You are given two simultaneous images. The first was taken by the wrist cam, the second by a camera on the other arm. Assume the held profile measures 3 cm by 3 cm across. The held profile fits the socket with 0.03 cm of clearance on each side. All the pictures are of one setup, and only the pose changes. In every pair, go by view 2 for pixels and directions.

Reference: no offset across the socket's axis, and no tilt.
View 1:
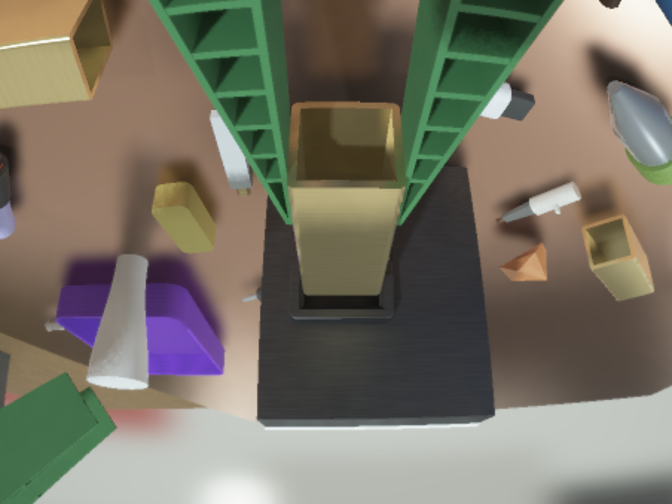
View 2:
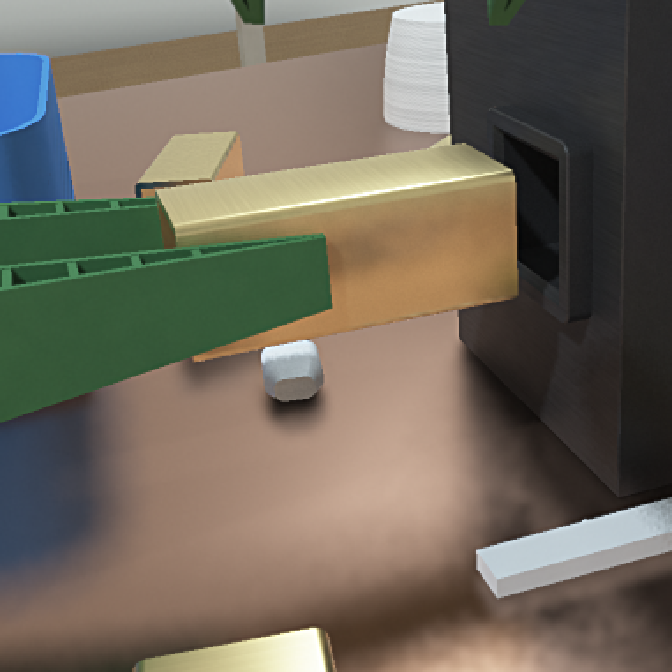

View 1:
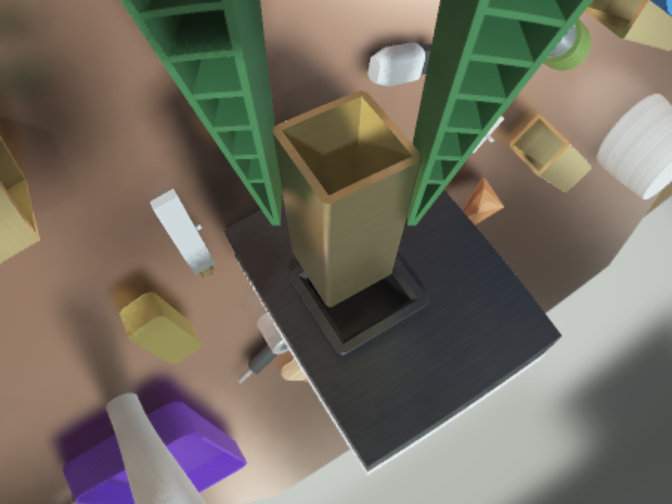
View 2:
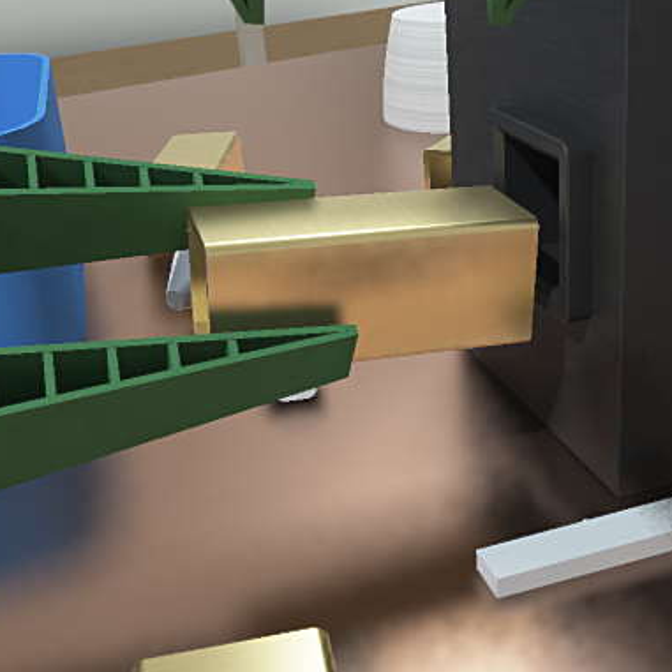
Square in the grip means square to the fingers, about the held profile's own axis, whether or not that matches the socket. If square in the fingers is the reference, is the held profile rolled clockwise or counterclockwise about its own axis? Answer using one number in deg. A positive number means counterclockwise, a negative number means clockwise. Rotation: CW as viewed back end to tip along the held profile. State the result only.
31
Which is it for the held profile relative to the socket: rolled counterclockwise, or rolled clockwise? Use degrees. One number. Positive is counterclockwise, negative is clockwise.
0
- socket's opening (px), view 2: (524, 212)
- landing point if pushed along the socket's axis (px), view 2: (525, 258)

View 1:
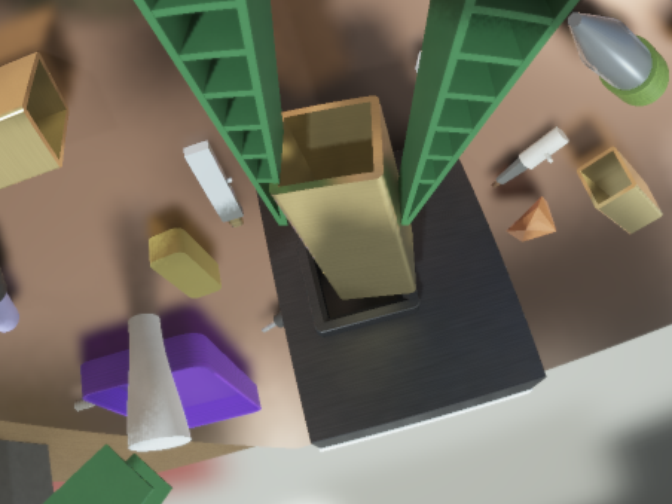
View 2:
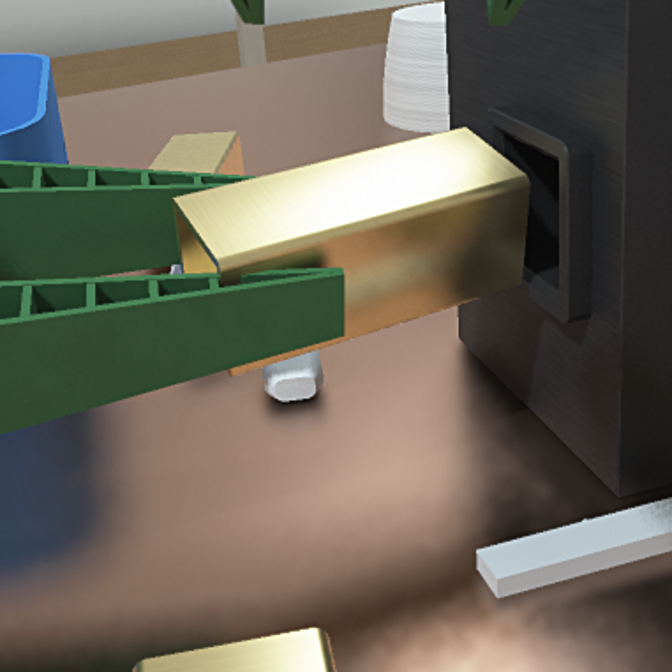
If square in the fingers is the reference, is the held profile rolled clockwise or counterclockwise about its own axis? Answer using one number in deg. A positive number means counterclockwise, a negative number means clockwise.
0
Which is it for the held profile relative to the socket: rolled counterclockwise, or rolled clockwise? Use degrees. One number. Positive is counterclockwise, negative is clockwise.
-13
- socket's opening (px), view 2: (524, 212)
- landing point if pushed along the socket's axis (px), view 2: (509, 202)

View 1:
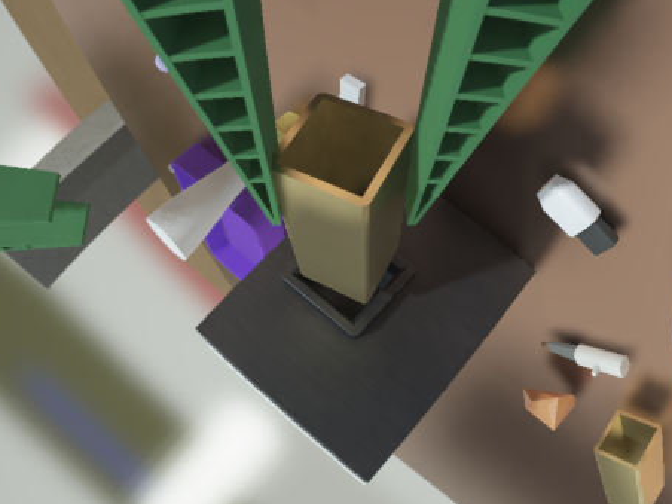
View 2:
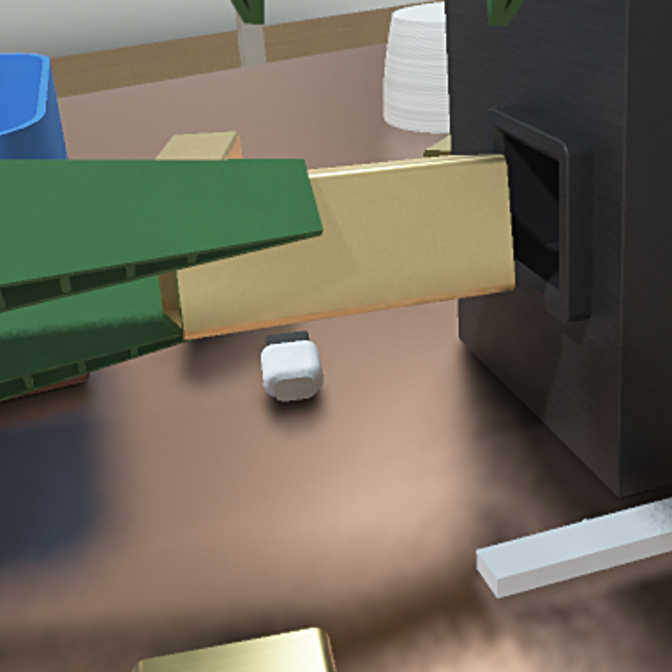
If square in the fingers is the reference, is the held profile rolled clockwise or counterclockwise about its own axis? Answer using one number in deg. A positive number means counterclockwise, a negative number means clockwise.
-28
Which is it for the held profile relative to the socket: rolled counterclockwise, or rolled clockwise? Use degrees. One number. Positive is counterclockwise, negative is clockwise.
13
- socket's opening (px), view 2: (524, 212)
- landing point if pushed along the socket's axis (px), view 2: (525, 212)

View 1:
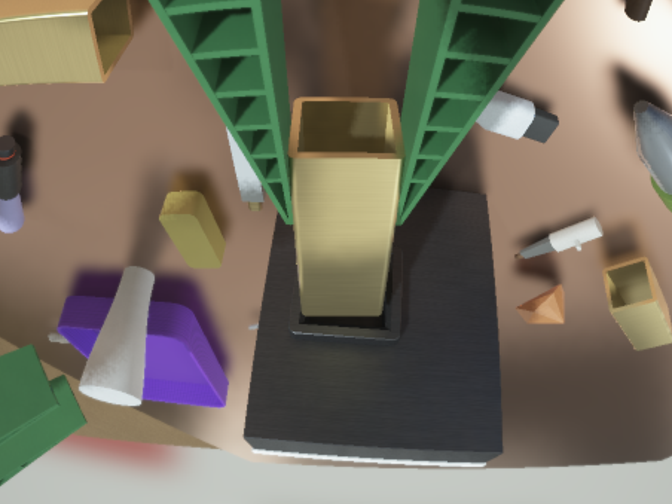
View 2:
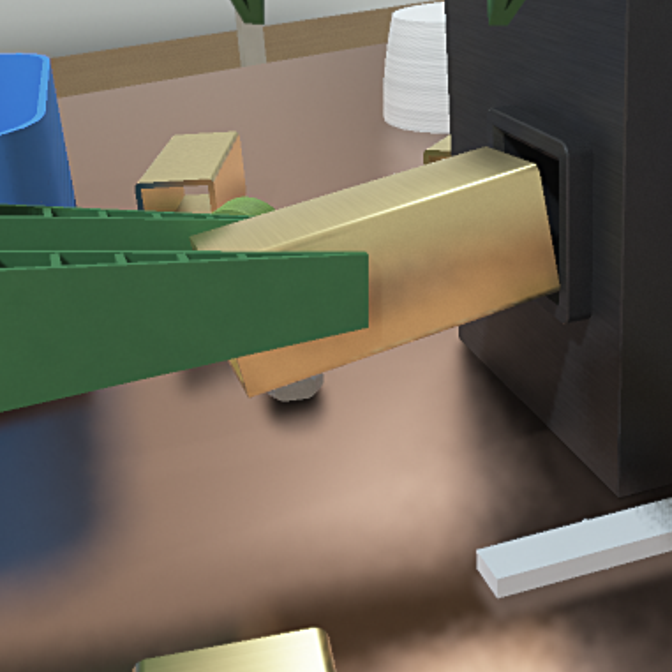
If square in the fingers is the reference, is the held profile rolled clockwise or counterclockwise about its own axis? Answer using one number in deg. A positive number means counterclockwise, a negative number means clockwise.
0
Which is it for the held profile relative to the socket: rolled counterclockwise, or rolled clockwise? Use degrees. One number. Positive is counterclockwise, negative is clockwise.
5
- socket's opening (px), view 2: (524, 212)
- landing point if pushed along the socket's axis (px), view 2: (529, 215)
